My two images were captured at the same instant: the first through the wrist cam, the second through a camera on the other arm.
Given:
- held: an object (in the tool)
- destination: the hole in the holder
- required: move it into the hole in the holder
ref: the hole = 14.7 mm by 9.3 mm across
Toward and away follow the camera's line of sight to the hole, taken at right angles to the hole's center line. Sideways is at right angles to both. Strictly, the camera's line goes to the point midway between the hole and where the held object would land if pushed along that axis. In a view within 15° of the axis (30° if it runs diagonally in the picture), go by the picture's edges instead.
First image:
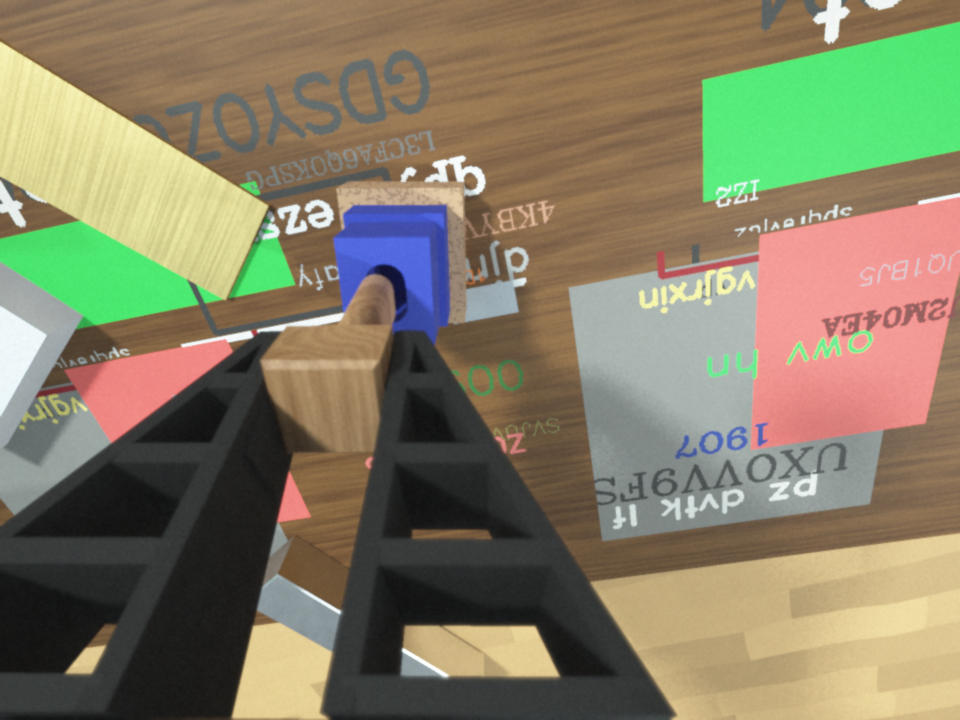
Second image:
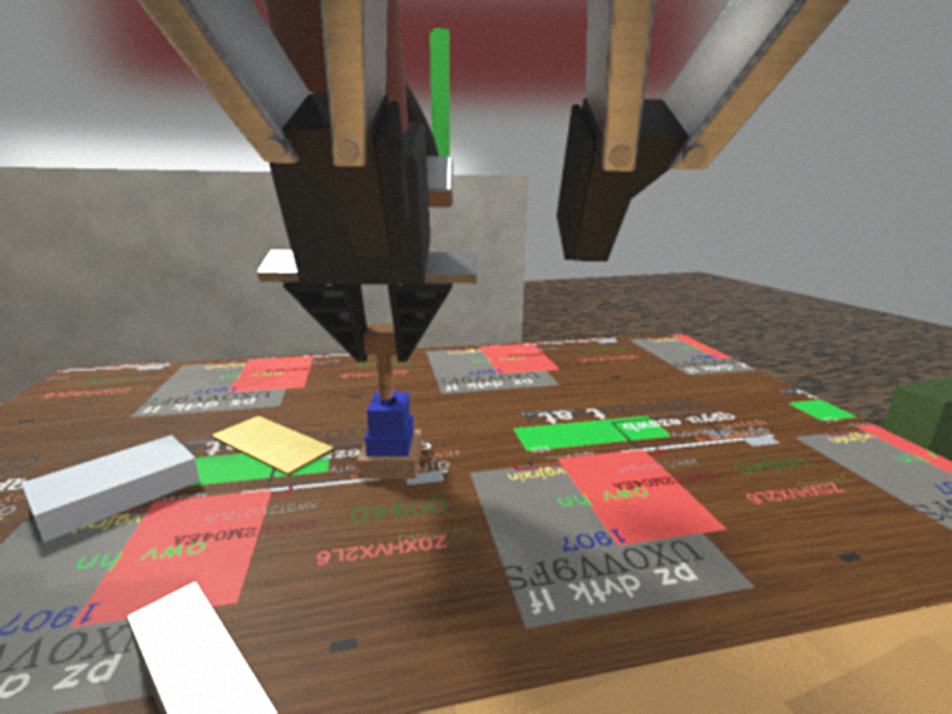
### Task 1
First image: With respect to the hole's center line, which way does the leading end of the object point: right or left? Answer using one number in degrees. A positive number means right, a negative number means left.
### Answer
-2

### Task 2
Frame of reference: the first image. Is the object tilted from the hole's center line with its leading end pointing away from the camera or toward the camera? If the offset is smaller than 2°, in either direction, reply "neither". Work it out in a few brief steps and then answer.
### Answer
If it were straight, the object would be seen about 23° from end-on
It's seen about 26° from end-on
Its rear end leans 26 - 23 = 3° away from the camera, so its leading end points toward the camera
=> Toward

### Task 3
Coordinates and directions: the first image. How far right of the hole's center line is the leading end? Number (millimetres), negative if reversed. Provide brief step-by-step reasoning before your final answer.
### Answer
Leading end at (378, 300), hole at (386, 294)
Gap along the axis ≈ 4.2 mm
Pushed straight in, it lands at (381, 294)
Its miss has a component of 4.5 px left
Scale that way ≈ 4.28 px/mm
Offset = 4.5 / 4.28 = 1.1 mm
=> -1.1

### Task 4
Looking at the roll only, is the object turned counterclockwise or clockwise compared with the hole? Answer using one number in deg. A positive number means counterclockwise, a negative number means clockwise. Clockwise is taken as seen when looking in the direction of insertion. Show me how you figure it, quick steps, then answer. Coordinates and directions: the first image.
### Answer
Across its leading end, its midline runs from (361, 300) to (394, 300)
Matched to the hole, that would run from (361, 300) to (394, 300)
So it's rolled about 0°
=> 0

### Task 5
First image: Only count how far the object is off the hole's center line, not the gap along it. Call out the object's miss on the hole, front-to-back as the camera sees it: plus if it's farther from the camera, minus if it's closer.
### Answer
+0.7 mm

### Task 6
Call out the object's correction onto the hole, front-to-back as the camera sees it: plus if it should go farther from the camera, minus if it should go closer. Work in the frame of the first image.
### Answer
-0.7 mm
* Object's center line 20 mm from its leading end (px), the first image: (359, 341)
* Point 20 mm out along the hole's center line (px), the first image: (369, 327)
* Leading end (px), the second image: (386, 394)
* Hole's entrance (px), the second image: (388, 401)
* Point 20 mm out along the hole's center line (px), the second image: (387, 370)
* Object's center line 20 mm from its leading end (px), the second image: (384, 365)
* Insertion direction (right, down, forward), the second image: [-0.01, 0.94, 0.33]
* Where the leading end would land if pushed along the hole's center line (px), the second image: (386, 401)
